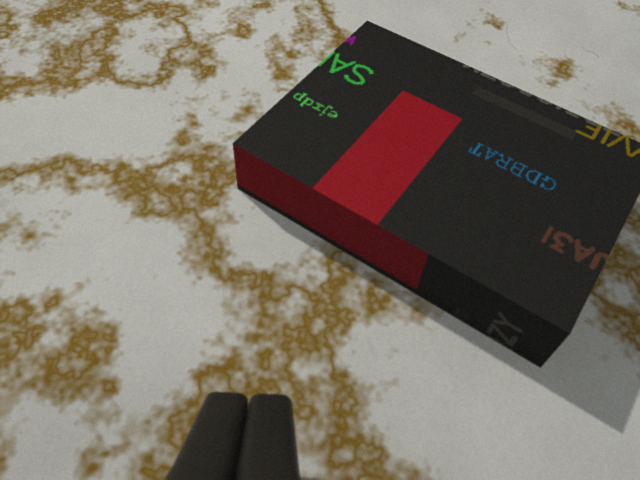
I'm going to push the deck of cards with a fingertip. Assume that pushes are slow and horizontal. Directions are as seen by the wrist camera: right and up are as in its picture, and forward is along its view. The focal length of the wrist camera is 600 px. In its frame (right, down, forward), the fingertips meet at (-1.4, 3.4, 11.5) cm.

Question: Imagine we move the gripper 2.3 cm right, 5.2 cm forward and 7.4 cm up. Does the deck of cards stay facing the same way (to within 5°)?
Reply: No.

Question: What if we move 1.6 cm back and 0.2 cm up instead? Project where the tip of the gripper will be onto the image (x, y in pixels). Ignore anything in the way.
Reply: (236, 431)

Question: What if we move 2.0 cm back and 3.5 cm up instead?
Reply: (233, 231)
